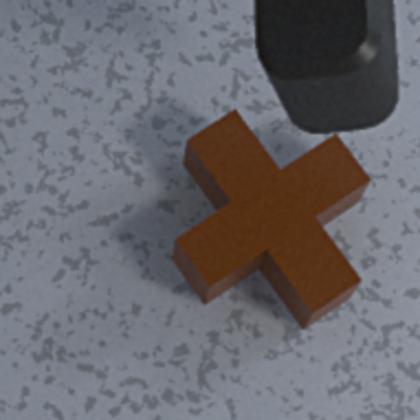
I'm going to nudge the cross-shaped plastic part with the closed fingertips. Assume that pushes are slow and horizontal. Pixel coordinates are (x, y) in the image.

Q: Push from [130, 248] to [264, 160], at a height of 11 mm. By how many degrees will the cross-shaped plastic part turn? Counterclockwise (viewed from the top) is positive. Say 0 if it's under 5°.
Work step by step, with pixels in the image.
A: In the image, it goes mostly right.
The center of mass is at [269, 220]. Projected to the push's height, it's at [268, 224].
The push's line passes above the center of mass.
Pushing right, above the center of mass, turns it clockwise.
Answer: -32
